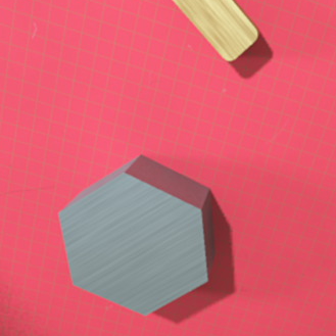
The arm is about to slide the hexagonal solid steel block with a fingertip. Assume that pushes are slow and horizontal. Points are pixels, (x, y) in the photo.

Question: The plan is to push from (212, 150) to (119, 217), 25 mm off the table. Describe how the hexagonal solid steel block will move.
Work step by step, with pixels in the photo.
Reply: In the photo, it goes mostly left.
The center of mass is at (143, 235). Projected to the push's height, it's at (138, 242).
The push's line passes above the center of mass.
Pushing left, above the center of mass, turns it counterclockwise.
Answer: It slides, and turns counterclockwise by about 30° (seen from above).
